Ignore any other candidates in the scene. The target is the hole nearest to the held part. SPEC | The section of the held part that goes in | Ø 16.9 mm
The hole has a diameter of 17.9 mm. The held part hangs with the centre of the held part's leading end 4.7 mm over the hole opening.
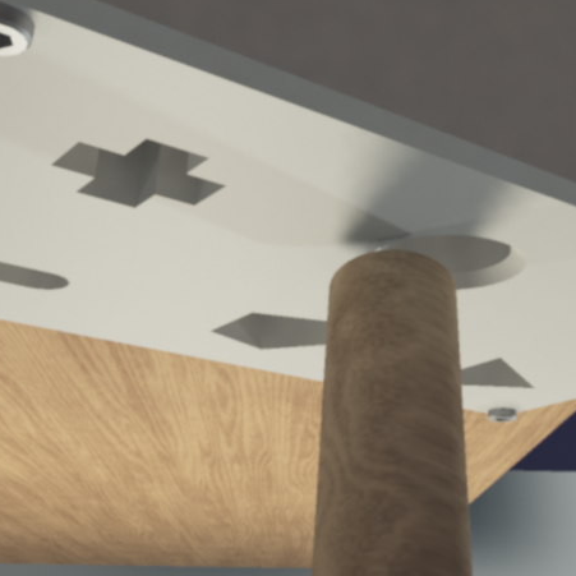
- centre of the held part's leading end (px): (392, 292)
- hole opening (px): (446, 264)
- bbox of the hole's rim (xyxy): [380, 240, 511, 285]
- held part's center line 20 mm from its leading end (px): (392, 425)
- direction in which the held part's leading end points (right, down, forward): [0.00, -0.65, 0.76]
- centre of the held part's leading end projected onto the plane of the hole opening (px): (392, 259)
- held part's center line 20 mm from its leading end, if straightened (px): (391, 448)
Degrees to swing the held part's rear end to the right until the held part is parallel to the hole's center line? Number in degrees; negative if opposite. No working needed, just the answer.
-1
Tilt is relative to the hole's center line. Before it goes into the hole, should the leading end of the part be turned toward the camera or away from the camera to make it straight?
toward
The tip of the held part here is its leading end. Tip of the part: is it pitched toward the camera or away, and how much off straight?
Away, 21°
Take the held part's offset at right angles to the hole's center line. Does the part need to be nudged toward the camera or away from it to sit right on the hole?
Away from it
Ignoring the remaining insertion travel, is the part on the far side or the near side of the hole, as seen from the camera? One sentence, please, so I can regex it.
It is on the near side.
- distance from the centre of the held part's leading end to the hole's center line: 7.5 mm
